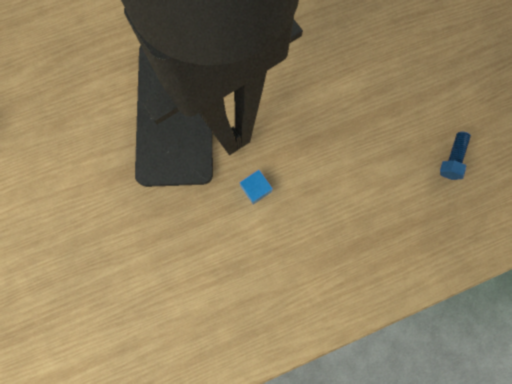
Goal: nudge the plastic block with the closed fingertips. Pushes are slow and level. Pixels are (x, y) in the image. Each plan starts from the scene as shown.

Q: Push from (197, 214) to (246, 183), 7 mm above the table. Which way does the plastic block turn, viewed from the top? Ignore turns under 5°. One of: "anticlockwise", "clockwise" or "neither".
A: clockwise

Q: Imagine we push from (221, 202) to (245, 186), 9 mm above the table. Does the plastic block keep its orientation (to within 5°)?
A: No
